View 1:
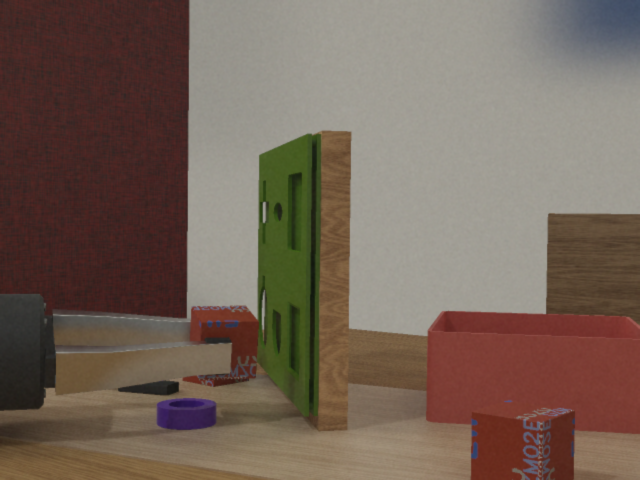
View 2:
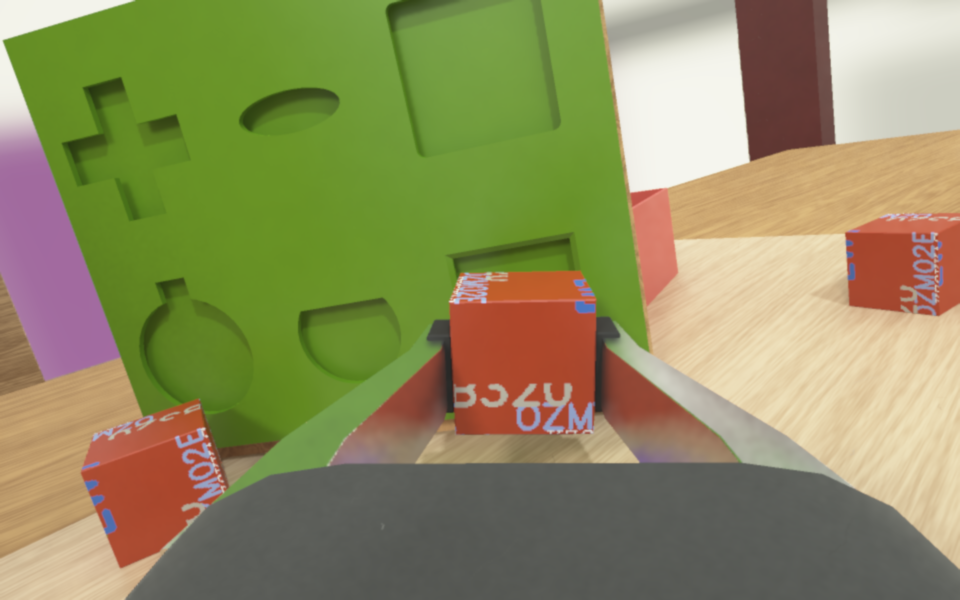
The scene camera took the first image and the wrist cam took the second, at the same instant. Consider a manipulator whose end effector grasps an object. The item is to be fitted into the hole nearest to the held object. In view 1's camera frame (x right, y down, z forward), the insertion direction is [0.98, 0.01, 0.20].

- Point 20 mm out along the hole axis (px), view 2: (515, 323)
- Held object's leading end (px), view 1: (251, 341)
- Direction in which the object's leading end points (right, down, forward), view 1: [0.95, 0.01, 0.30]
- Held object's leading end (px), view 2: (520, 328)
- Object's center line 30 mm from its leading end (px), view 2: (522, 361)
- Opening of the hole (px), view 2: (520, 306)
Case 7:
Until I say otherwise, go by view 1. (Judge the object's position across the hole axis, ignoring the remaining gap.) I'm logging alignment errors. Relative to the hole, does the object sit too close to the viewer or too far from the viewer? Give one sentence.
It sits too close to the viewer.
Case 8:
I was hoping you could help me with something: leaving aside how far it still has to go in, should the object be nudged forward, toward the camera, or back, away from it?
back
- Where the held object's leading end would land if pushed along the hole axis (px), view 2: (527, 304)
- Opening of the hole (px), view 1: (292, 340)
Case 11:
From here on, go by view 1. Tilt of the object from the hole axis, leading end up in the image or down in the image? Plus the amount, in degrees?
0 degrees
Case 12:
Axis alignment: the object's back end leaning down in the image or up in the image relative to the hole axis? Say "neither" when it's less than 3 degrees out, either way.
neither
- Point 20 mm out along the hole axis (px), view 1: (262, 340)
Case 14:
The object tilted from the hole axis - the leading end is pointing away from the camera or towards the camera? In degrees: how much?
Away, 6 degrees
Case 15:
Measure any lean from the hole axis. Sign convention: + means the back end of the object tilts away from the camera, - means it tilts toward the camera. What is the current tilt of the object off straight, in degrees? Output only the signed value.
-6
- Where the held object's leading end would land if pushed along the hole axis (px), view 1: (293, 340)
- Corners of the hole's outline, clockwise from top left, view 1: (287, 304), (299, 310), (298, 378), (287, 367)
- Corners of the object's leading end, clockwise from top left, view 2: (460, 273), (580, 270), (579, 382), (465, 383)
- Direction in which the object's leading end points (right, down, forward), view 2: [0.05, -0.25, 0.97]
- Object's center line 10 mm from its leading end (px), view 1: (235, 341)
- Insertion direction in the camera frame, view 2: [0.15, -0.27, 0.95]
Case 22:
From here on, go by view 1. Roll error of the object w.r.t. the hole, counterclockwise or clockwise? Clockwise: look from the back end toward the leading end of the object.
Clockwise
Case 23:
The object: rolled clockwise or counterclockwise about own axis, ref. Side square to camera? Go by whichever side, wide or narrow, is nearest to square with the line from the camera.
Clockwise
